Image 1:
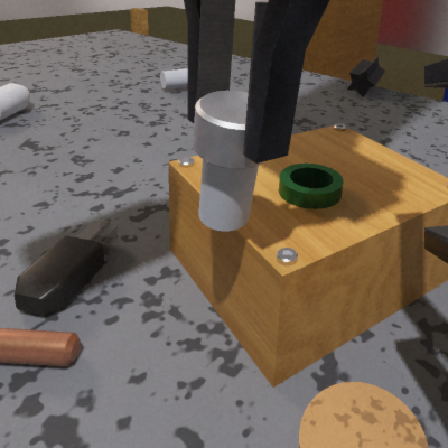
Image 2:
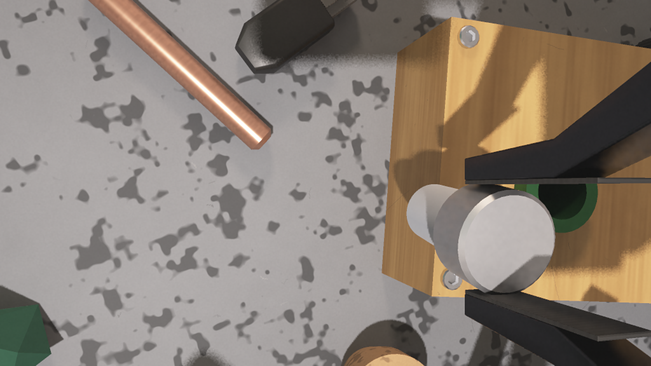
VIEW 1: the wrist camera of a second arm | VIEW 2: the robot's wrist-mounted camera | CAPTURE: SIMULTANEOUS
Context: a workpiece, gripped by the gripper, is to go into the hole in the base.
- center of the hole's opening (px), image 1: (311, 177)
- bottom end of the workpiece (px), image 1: (224, 214)
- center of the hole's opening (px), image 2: (562, 191)
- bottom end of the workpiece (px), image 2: (432, 211)
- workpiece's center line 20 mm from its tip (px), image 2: (468, 226)
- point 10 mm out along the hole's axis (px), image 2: (586, 192)
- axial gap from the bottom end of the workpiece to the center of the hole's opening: 2.2 mm
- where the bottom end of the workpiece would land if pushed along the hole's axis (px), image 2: (429, 211)
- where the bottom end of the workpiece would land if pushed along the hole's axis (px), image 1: (223, 220)

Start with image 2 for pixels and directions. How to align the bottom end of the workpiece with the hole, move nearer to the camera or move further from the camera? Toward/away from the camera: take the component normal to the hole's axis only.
further

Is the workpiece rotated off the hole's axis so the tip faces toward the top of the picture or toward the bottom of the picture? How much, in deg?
7.8 degrees up

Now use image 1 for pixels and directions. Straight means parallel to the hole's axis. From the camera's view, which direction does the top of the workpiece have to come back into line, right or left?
Left

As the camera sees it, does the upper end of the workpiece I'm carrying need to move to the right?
No
